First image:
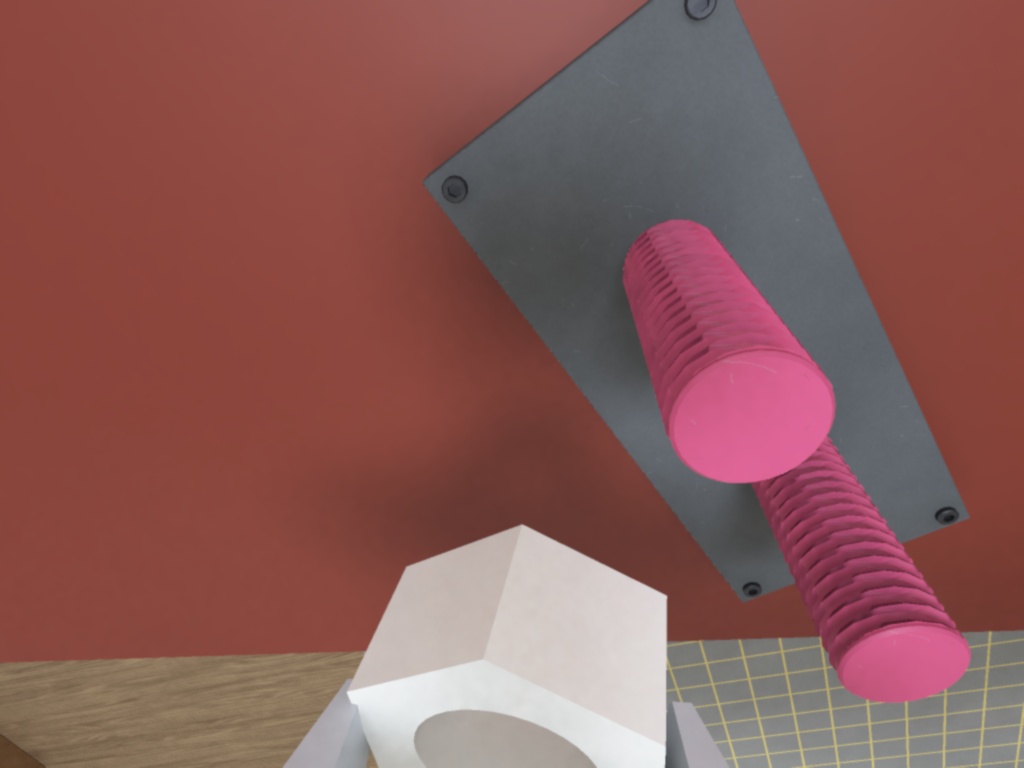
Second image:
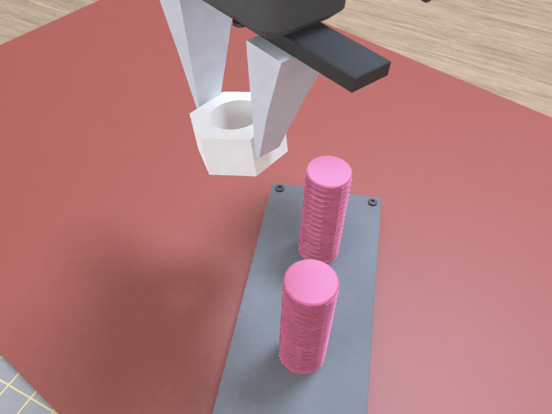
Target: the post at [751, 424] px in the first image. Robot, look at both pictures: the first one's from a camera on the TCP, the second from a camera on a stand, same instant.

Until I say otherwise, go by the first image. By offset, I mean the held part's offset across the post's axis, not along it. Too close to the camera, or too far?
Too far.

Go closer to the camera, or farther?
Closer.

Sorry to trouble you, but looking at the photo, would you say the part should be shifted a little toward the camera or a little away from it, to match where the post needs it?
toward

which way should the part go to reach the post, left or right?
right

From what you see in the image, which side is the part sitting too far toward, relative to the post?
The left

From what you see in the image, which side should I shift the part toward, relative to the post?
The right

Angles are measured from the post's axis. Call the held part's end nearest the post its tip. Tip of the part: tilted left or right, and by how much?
Right by 9.6°
